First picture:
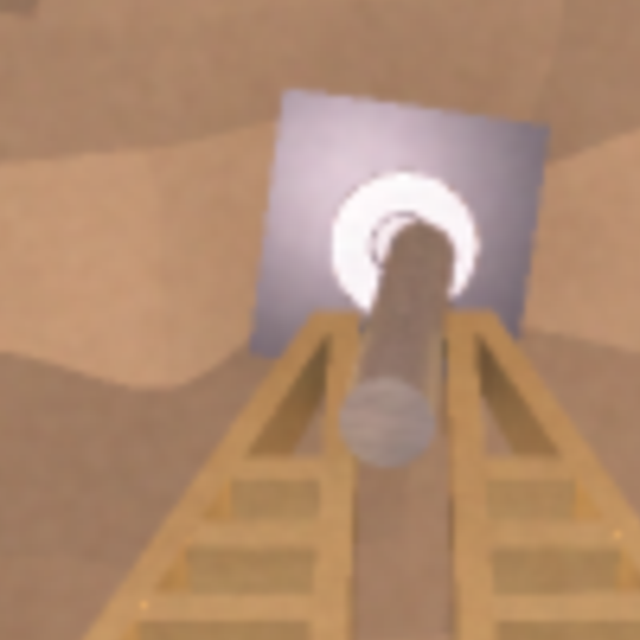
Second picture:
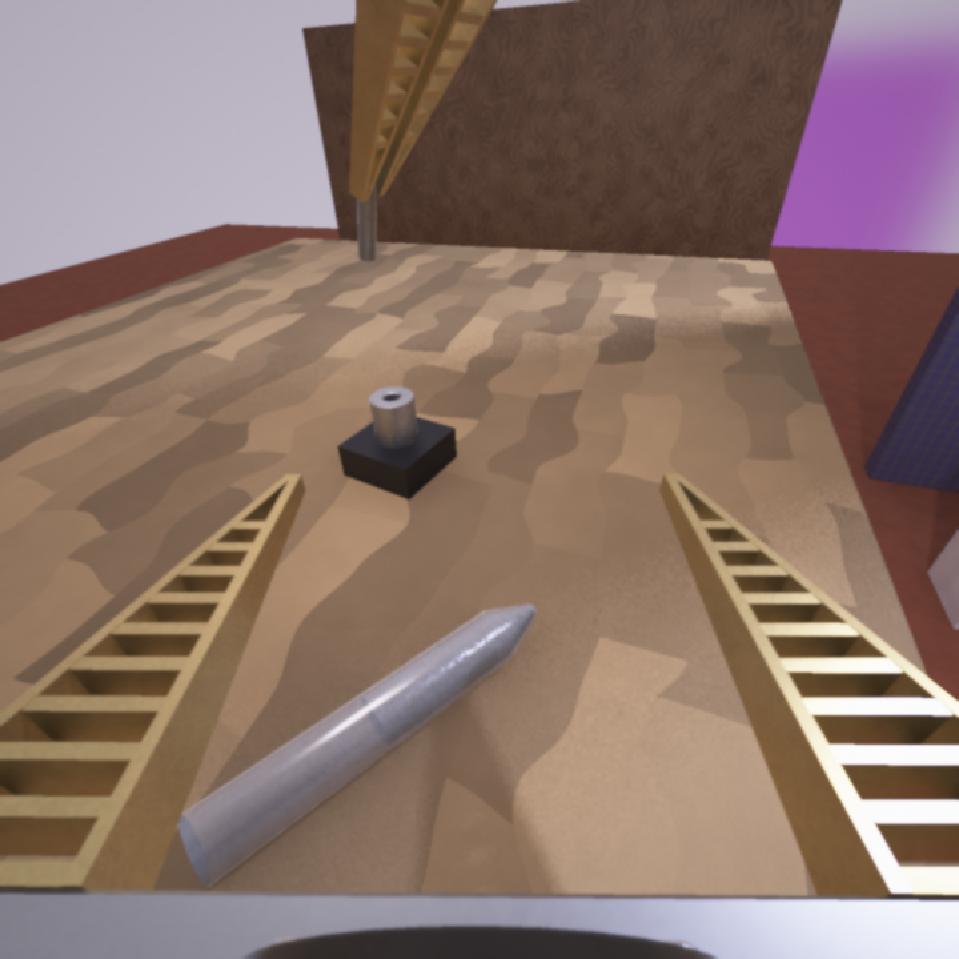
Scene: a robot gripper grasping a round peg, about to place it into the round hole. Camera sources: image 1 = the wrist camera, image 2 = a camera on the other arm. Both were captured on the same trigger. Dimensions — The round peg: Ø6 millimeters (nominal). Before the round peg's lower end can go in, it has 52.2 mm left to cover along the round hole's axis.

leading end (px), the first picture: (421, 254)
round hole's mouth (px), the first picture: (403, 246)
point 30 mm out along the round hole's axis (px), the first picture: (412, 258)
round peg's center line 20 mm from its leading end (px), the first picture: (406, 329)
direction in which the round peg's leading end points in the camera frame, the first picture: [0.08, -0.32, 0.94]
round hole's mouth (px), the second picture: (391, 396)
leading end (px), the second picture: (367, 257)
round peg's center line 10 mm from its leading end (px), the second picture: (366, 226)
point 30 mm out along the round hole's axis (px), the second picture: (380, 322)
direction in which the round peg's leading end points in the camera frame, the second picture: [-0.14, 0.67, 0.72]
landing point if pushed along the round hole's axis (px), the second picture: (388, 395)
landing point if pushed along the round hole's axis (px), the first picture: (403, 233)
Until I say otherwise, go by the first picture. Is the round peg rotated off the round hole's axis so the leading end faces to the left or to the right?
right
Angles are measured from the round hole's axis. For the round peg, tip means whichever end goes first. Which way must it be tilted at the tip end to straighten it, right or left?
left
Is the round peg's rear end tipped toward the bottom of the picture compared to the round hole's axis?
yes
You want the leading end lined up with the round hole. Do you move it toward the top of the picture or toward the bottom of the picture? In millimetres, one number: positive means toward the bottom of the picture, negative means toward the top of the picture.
+1.5
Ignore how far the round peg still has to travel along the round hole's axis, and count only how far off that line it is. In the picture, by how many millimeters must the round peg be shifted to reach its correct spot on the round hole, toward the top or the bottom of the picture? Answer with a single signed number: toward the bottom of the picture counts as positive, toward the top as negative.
+1.5 mm
